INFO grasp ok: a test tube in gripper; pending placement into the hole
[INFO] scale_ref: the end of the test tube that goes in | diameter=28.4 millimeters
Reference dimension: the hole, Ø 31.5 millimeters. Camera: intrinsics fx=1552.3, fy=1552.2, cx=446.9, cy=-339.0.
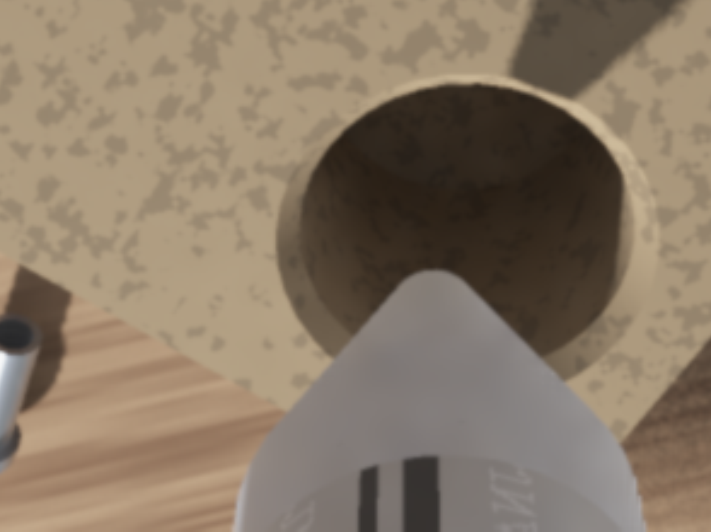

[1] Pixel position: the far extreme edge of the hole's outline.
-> [468, 388]
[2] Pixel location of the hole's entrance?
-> [467, 245]
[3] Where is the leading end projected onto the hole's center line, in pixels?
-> [469, 322]
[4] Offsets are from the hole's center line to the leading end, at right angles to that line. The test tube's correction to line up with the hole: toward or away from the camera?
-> Away
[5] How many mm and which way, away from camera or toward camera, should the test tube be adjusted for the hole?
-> 1.6 mm away from the camera.
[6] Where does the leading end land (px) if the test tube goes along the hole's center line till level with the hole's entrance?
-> [433, 231]
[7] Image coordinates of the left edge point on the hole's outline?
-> [297, 247]
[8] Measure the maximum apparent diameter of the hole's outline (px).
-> 340 px
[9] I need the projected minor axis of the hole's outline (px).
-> 292 px
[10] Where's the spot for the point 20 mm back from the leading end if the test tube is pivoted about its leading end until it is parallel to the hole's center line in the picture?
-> [432, 489]
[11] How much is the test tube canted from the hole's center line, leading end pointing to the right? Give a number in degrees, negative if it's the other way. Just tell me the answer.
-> -1
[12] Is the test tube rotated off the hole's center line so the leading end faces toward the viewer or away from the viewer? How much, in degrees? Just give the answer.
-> away, 3°
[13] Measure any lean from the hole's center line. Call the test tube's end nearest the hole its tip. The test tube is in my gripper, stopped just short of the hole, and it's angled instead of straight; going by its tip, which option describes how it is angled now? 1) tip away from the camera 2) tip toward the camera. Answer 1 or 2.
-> 1
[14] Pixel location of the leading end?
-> [432, 307]
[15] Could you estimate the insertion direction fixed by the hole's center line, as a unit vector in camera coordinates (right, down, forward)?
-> [-0.01, -0.27, 0.96]
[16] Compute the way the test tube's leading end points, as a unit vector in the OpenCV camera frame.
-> [-0.02, -0.21, 0.98]
